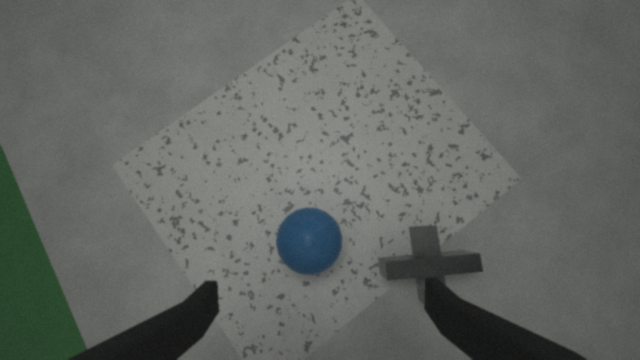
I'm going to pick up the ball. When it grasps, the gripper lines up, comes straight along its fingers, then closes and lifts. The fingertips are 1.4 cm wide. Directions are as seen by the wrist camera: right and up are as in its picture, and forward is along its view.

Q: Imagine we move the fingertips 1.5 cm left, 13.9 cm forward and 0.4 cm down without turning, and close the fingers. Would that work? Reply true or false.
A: false

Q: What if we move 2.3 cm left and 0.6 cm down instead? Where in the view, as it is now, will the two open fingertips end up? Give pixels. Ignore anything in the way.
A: (160, 311) and (367, 309)

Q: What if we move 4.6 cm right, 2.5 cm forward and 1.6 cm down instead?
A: (329, 308) and (498, 306)
